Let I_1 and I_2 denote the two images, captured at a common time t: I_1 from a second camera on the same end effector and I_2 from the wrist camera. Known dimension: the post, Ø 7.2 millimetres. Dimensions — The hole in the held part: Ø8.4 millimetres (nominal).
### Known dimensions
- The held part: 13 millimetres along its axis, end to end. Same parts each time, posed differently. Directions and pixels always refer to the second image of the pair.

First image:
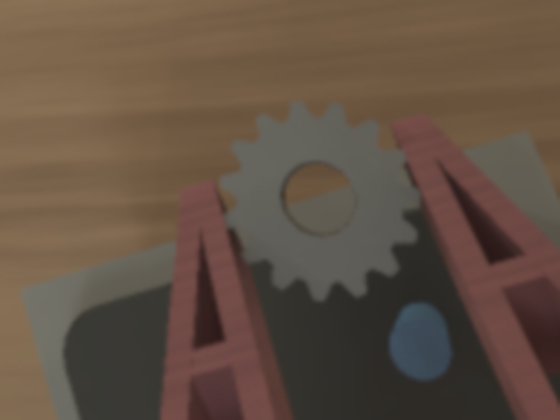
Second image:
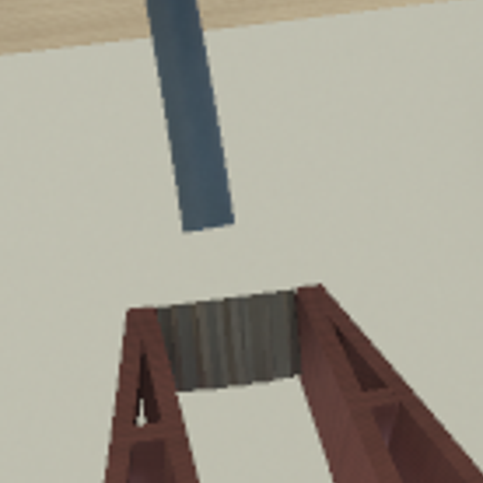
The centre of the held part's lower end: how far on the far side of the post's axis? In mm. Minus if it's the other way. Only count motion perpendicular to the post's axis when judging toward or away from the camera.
20.4
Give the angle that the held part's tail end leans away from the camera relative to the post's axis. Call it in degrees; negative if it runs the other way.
-3.1
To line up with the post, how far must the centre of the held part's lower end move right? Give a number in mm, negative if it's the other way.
-0.4
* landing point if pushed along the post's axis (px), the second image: [212, 230]

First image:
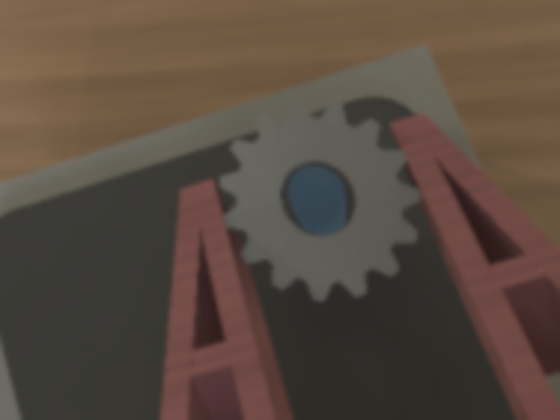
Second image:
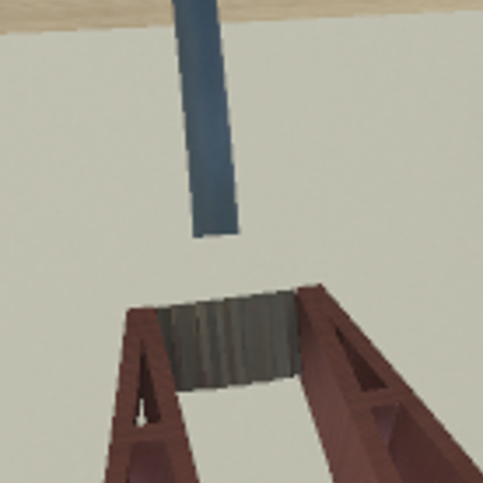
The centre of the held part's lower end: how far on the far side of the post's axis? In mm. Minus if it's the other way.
-1.4
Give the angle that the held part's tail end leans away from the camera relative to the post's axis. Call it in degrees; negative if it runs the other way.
-3.9
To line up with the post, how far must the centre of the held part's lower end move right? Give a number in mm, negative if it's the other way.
-0.2
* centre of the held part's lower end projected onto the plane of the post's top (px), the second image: [217, 235]

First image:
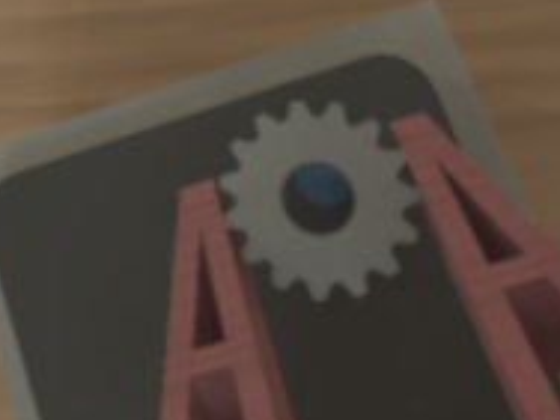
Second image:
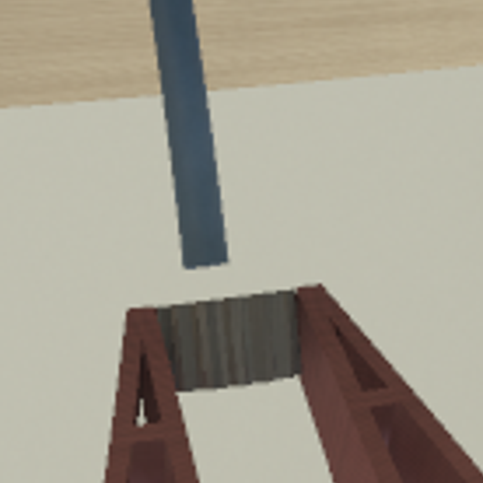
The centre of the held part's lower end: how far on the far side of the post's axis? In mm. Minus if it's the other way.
-2.2
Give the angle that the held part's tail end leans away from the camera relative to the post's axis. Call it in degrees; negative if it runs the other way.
0.0
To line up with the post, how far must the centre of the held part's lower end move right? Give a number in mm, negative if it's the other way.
-1.9
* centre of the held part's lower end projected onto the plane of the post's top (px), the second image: [218, 264]

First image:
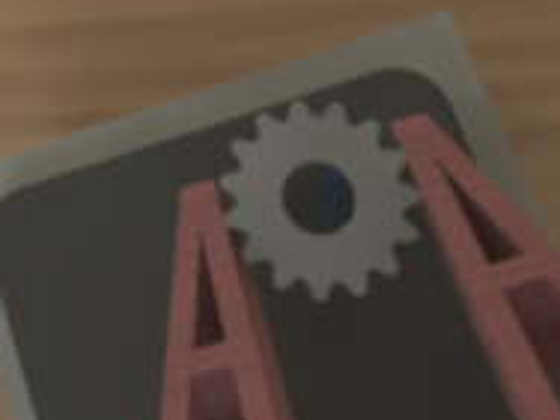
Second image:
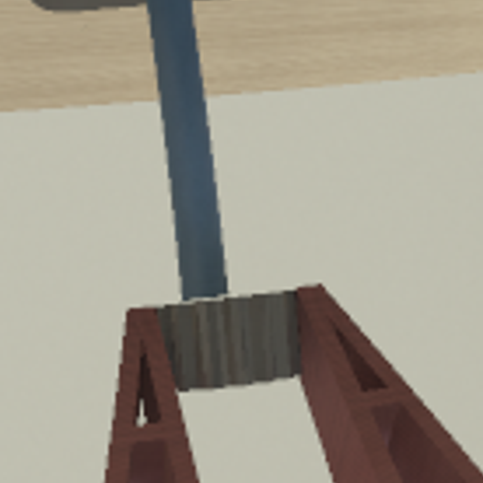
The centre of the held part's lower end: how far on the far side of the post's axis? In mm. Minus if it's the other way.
1.2
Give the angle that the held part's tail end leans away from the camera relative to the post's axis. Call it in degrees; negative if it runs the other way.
0.0
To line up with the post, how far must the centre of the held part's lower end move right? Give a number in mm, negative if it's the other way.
-2.6
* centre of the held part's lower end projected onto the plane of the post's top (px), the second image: [222, 296]

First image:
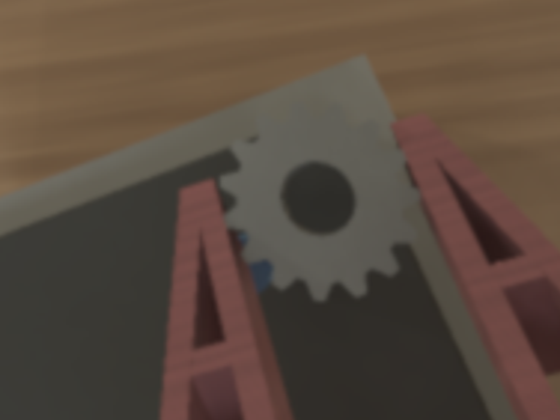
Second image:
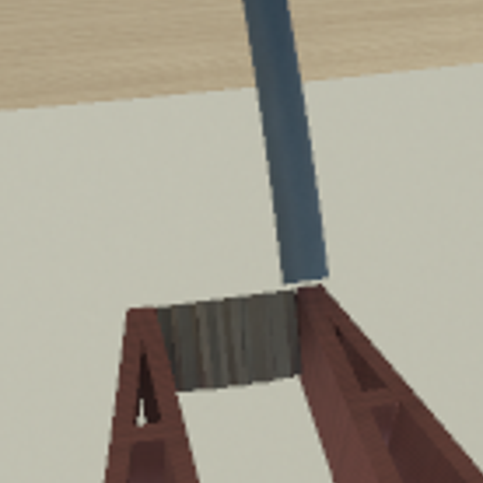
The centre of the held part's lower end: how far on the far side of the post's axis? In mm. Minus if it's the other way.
2.1
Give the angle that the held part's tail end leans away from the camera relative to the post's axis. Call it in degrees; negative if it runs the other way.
0.0
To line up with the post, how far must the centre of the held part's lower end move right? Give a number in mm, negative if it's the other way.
13.1
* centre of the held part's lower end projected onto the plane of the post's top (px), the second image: [221, 293]
